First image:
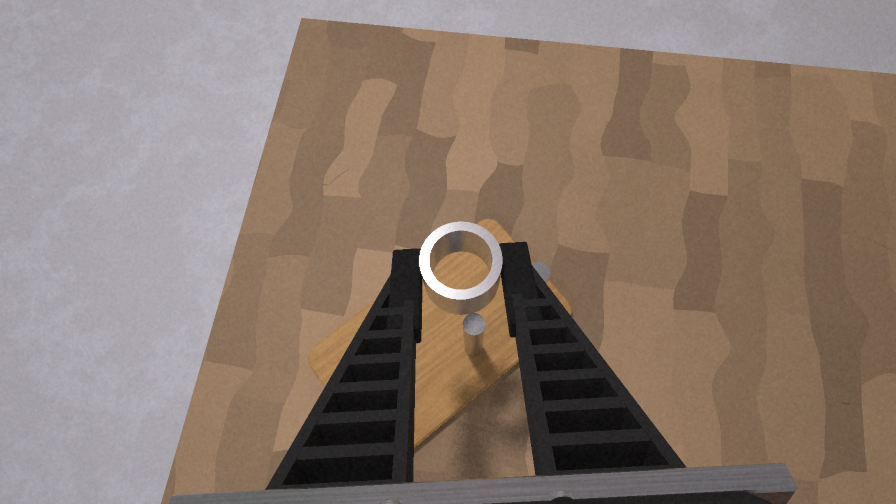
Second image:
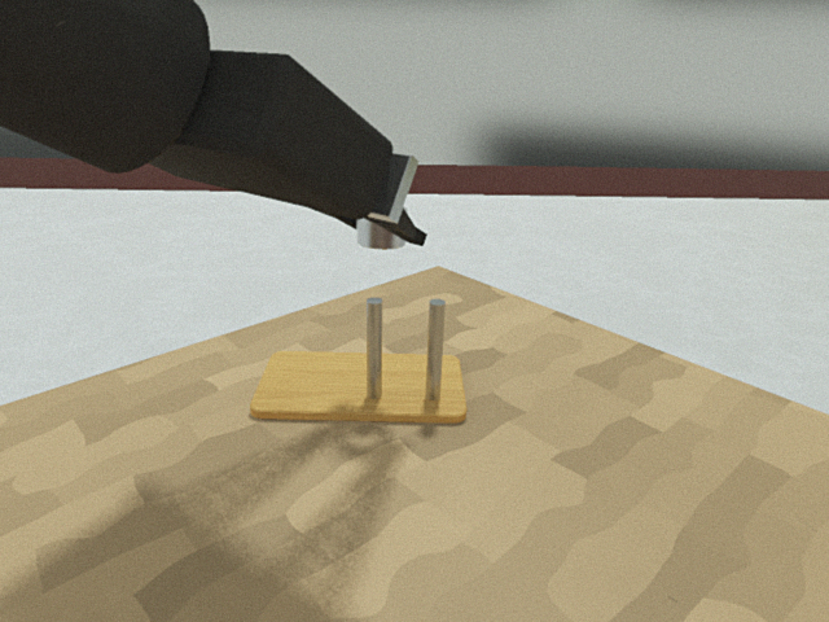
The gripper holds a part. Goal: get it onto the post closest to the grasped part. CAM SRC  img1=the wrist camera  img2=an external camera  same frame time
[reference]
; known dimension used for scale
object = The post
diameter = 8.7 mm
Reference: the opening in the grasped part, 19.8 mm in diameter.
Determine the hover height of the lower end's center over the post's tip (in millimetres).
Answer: 28.8 mm
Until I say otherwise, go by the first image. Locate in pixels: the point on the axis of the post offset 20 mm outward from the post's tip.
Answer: (474, 312)
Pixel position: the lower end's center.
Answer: (461, 278)
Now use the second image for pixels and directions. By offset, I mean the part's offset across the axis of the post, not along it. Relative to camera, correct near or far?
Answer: Near
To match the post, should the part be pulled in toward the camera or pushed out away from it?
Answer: Pulled in
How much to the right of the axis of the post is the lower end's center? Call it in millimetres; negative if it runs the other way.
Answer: 3.5
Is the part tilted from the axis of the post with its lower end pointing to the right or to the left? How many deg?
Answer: left, 2 deg
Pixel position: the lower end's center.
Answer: (381, 242)
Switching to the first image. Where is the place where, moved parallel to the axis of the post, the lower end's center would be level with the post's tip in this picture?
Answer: (462, 298)
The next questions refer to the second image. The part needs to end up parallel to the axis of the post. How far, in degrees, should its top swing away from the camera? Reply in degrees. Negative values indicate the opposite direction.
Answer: -2
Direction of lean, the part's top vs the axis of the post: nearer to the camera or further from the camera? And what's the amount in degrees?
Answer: further, 2 deg
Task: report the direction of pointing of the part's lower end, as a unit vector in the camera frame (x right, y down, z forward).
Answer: [-0.05, 0.92, 0.39]
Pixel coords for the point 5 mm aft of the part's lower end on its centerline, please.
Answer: (381, 233)
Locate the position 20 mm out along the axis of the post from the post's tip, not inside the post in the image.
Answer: (374, 265)
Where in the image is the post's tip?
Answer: (374, 300)
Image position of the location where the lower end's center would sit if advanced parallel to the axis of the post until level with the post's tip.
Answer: (381, 292)
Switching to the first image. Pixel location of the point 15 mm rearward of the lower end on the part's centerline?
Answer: (460, 263)
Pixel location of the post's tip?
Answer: (473, 324)
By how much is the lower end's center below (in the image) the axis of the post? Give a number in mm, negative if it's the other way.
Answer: -10.2
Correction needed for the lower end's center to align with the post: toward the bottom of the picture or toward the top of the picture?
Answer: down
